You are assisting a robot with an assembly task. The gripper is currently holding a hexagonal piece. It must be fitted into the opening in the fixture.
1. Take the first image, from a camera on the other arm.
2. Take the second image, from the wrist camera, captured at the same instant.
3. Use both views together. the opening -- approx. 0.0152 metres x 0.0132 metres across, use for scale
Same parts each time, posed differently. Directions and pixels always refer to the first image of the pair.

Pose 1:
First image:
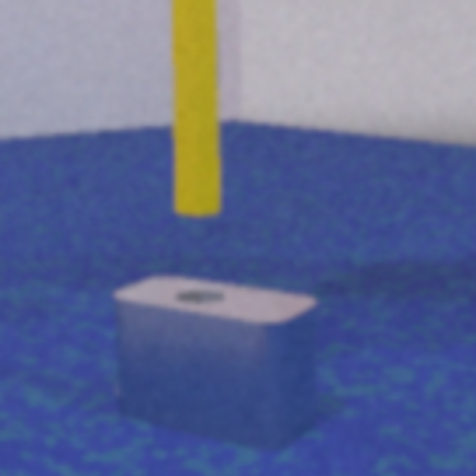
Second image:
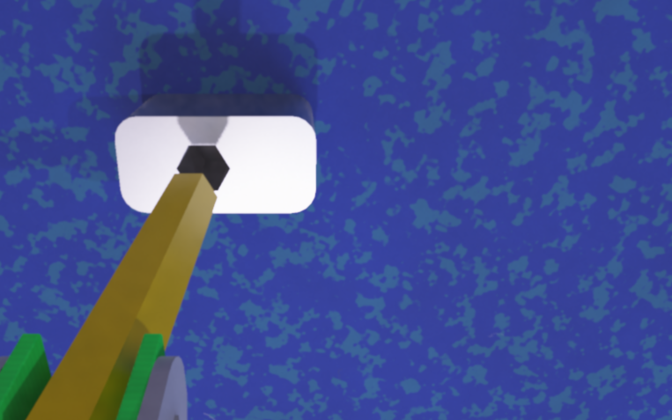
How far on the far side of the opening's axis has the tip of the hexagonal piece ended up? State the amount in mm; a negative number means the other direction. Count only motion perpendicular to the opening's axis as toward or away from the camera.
0
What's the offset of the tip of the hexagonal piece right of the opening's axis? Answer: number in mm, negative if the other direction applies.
0
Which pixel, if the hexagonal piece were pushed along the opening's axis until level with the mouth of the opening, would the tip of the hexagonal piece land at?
(199, 296)

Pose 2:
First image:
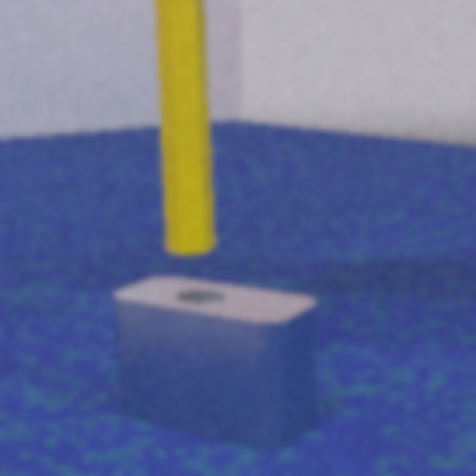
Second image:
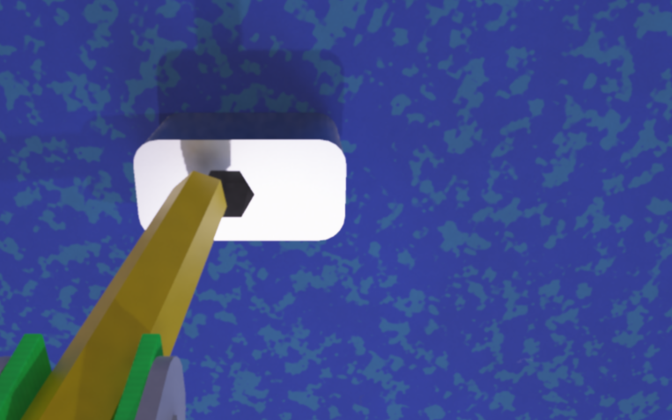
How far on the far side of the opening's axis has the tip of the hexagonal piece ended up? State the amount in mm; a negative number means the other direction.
6
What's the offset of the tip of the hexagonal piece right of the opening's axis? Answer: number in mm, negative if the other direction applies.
-2
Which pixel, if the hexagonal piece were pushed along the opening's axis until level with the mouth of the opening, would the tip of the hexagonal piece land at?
(191, 291)
